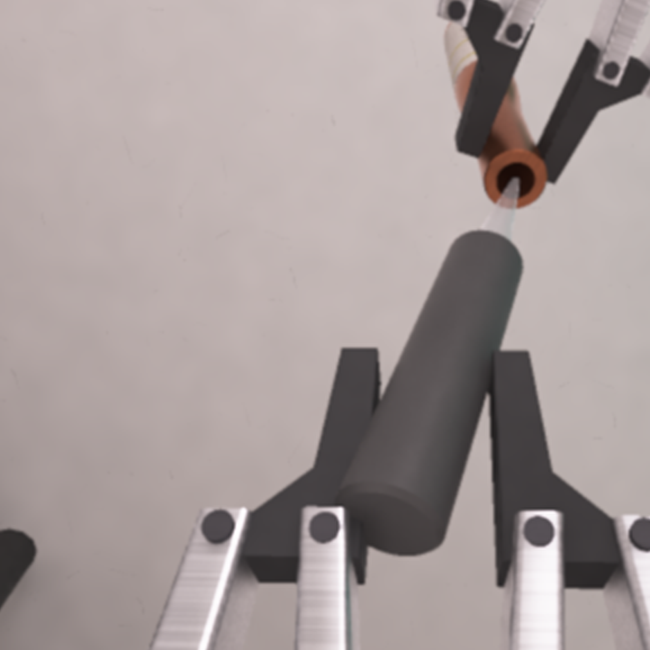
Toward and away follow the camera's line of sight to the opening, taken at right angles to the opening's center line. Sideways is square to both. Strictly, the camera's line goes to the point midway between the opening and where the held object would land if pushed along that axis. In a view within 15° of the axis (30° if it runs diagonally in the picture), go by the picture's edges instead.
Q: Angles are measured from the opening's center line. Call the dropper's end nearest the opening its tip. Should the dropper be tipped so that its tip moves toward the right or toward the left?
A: Its tip should move toward the left.
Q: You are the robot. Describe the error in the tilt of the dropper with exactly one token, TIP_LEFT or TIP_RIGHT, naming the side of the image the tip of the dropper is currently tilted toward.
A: TIP_RIGHT
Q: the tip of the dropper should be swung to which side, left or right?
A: left
